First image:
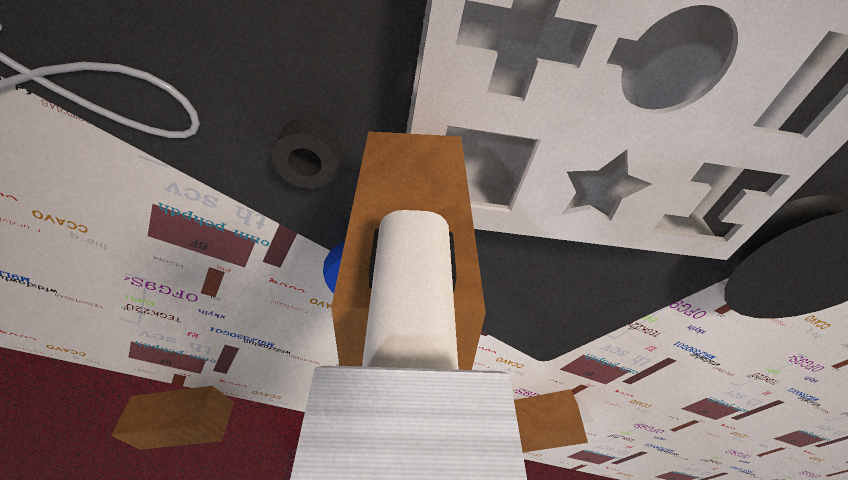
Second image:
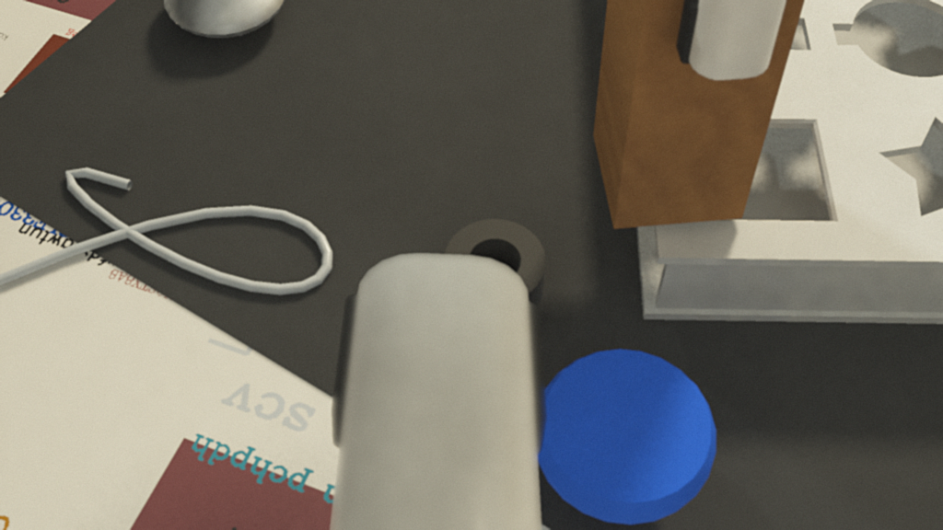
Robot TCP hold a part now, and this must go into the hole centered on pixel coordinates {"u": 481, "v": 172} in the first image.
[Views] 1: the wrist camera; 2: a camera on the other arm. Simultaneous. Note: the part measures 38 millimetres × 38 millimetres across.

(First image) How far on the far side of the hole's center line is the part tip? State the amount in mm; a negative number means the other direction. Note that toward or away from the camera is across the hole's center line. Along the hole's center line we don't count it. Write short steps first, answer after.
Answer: The first image: tip at x=413, y=173, hole at x=481, y=172
The second image: tip at x=665, y=175, hole at x=761, y=167
Let g be the gap along the axis, d the offset away from the first image's camera, and s the offset to the right in the first image
s ≈ -29.9 mm
In the first image it looks -5.1 mm out along the axis: 0.59 g + 0.8 d + 0.11 s = -5.1
In the second image it looks -10.5 mm out along the axis: 0.66 g - 0.6 d + 0.45 s = -10.5
Solving: g = 1.4 mm, d = -3.3 mm
Answer: -3.3
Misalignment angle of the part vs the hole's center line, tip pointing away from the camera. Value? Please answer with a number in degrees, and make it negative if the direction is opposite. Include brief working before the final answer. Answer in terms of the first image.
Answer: If it were straight, the part would be seen about 36° from end-on
It's seen about 32° from end-on
Its tail end leans 36 - 32 = 4° closer to the camera, so its tip points farther from the camera
Answer: 4
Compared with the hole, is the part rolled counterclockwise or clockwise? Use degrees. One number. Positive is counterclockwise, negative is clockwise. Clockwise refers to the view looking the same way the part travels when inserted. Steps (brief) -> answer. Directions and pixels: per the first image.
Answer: Across its tip, its midline runs from x=369, y=171 to x=456, y=175
Matched to the hole, that would run from x=369, y=167 to x=455, y=179
So it's rolled about 6° counterclockwise
Answer: 6
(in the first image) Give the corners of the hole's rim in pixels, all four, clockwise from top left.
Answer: x=447, y=127, x=537, y=141, x=509, y=210, x=430, y=200
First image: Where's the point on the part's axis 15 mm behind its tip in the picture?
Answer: x=412, y=193
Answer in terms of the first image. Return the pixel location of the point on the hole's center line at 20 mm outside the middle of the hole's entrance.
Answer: x=486, y=201
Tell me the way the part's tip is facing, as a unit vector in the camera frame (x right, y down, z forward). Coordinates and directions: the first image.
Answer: [0.00, -0.66, 0.75]
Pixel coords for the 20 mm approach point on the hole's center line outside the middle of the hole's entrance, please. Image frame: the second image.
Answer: x=776, y=124
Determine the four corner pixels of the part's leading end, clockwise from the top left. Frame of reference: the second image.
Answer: x=593, y=135, x=713, y=125, x=742, y=218, x=613, y=228
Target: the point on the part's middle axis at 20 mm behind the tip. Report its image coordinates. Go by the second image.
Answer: x=674, y=129
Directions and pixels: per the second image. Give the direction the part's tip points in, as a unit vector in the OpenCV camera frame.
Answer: [0.02, 0.60, 0.80]
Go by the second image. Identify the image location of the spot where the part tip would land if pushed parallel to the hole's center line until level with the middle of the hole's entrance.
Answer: x=664, y=178
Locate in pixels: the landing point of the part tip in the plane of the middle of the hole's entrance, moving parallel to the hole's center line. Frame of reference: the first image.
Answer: x=413, y=171
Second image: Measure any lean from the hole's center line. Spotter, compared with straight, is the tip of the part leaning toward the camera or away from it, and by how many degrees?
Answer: Toward the camera, 3°
